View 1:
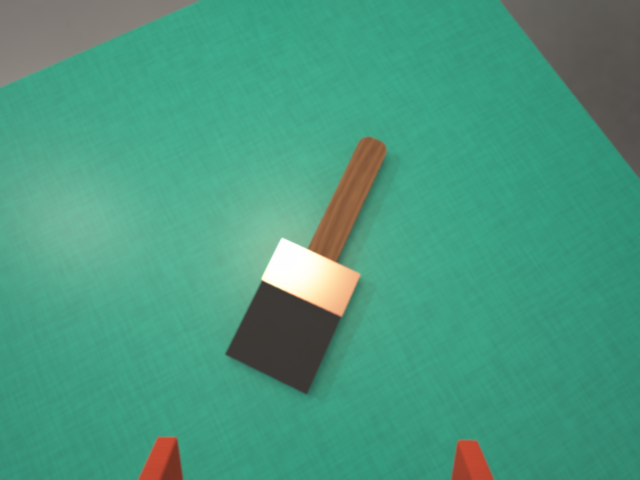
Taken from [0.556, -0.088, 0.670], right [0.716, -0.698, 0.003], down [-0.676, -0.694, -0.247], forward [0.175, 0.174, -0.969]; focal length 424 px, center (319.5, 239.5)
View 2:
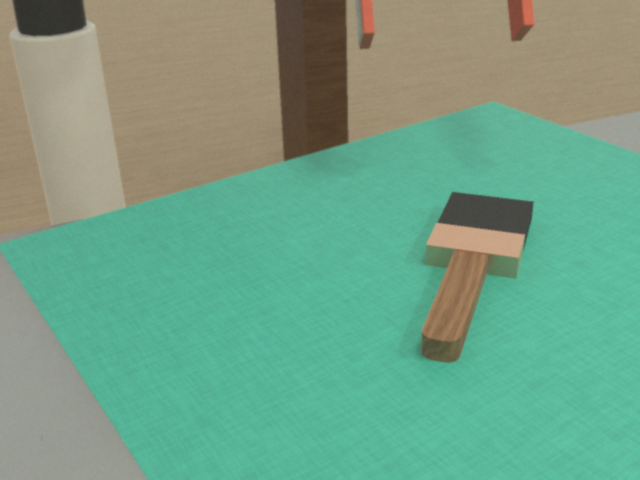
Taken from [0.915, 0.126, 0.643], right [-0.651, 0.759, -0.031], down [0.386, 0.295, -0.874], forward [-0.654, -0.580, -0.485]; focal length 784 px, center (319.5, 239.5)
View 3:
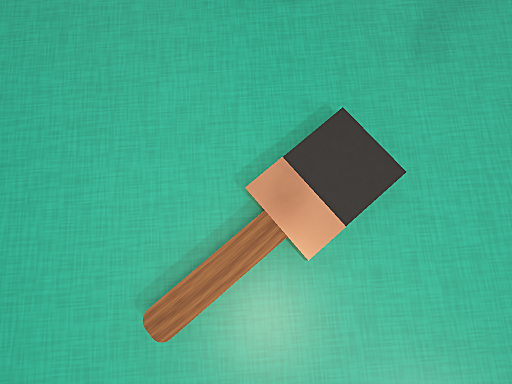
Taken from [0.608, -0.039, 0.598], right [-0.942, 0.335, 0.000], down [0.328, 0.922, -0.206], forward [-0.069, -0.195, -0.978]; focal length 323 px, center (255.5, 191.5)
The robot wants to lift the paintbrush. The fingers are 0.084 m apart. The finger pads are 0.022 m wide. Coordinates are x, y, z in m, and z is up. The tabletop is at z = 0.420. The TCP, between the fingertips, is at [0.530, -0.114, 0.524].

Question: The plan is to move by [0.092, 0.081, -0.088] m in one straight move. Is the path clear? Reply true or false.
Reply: true
